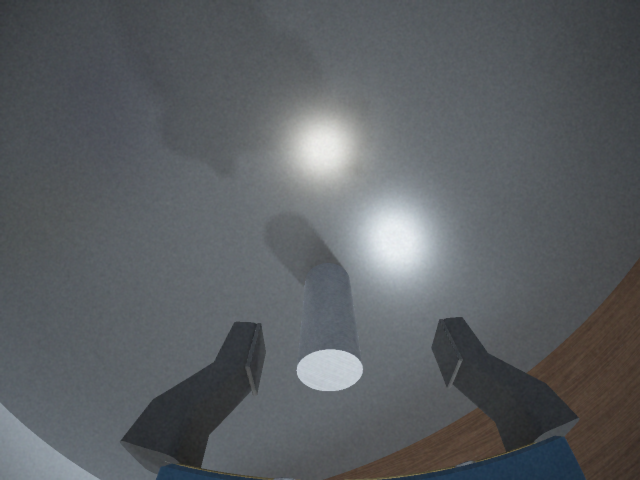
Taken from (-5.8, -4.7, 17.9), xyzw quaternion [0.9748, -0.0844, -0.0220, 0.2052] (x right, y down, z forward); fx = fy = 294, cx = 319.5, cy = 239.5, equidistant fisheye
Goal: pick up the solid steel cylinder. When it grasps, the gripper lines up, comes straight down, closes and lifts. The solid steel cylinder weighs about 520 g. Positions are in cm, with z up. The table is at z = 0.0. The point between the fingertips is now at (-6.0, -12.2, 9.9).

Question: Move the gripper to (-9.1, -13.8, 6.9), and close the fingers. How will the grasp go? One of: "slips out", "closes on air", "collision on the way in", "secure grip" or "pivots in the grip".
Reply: collision on the way in
